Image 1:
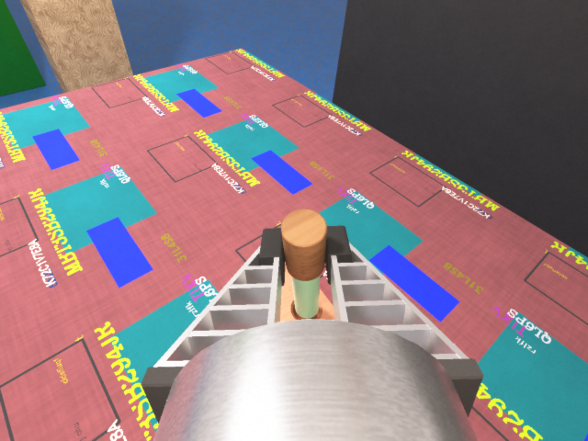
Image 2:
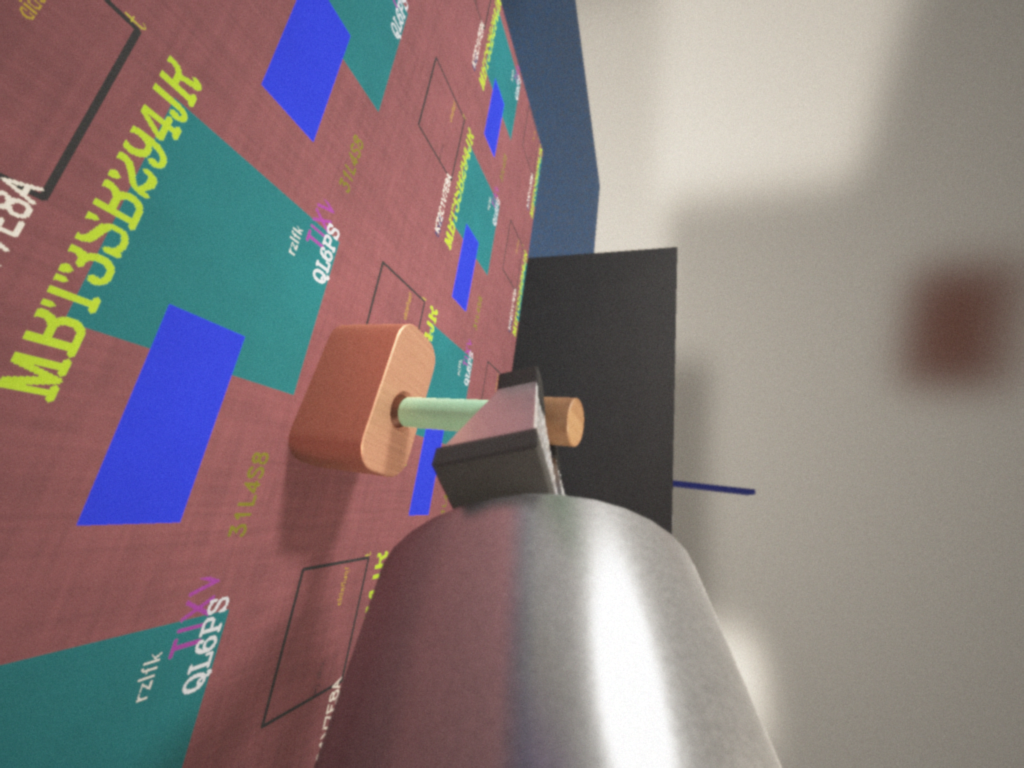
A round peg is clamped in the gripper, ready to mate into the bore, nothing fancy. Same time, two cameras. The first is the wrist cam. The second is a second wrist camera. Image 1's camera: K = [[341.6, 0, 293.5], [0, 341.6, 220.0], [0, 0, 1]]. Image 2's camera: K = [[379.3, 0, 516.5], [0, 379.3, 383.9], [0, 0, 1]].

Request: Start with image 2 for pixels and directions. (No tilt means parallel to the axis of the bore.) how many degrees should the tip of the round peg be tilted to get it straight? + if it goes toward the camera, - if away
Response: +9°

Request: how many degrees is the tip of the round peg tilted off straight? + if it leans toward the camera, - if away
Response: -9°

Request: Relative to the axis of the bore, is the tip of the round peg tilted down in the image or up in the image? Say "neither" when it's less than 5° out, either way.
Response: neither

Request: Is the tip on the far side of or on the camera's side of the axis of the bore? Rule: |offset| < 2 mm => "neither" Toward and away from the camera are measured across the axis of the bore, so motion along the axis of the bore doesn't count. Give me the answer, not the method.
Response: neither
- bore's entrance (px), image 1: (306, 308)
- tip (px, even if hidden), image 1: (307, 307)
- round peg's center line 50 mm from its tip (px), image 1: (305, 269)
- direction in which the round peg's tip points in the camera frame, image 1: [0.05, 0.58, 0.81]
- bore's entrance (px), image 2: (403, 411)
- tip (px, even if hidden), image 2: (407, 412)
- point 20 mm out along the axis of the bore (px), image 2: (438, 413)
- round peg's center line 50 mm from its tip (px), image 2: (494, 417)
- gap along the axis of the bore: 3 mm
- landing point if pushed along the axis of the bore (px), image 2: (402, 411)
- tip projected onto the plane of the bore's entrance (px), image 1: (306, 309)
